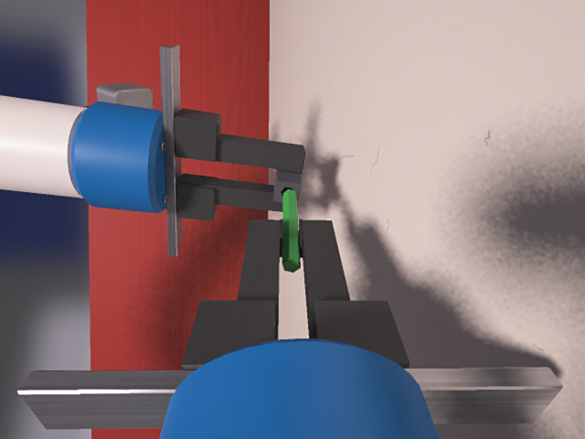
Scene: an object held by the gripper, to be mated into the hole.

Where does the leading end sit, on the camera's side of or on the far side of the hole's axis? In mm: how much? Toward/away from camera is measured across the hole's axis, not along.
3.9 mm to the camera's side
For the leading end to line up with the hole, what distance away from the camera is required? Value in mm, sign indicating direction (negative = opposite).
3.9
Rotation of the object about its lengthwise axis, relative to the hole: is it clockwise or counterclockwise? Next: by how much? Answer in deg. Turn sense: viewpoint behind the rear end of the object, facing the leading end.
9.1° clockwise
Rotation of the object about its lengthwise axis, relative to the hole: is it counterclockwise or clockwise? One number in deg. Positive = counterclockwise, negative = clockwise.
-9.1
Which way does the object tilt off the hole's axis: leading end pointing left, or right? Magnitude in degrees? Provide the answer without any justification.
0.4° right
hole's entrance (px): x=287, y=192
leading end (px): x=289, y=195
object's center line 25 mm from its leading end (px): x=290, y=217
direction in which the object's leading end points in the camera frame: [-0.02, -0.53, 0.85]
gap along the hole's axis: 10.5 mm
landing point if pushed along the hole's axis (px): x=289, y=186
